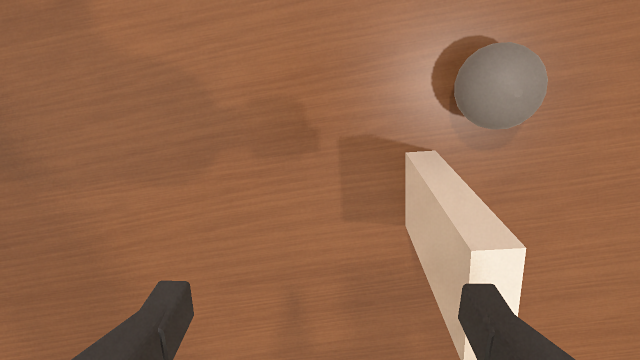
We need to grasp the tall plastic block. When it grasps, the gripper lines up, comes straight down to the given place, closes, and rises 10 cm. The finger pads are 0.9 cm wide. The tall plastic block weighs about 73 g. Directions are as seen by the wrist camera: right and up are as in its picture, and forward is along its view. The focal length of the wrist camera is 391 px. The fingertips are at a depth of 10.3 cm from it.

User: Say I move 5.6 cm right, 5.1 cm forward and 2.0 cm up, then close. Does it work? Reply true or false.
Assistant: true
